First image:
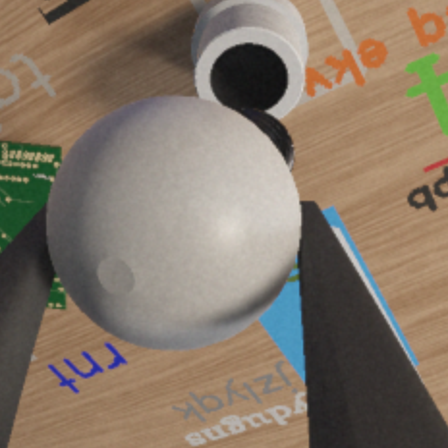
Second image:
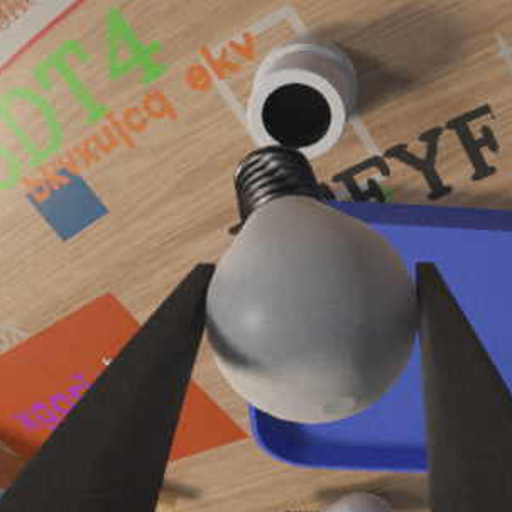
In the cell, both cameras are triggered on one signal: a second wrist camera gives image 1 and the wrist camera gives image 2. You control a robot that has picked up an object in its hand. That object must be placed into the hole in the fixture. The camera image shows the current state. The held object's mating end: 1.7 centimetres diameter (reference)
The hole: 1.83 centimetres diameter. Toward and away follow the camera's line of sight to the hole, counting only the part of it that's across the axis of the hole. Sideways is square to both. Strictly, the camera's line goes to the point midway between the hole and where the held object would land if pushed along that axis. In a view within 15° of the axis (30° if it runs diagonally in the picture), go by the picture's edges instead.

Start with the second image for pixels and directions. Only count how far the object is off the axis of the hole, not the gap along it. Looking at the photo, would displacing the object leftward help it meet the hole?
No

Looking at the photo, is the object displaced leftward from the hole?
Yes

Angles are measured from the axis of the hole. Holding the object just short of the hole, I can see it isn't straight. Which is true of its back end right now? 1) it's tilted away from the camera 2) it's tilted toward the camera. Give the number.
1

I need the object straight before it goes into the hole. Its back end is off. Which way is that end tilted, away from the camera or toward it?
Away from the camera.

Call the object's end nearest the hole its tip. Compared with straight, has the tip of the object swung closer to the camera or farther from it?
closer

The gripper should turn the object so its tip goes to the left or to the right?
So the tip goes to the right.

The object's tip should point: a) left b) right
b
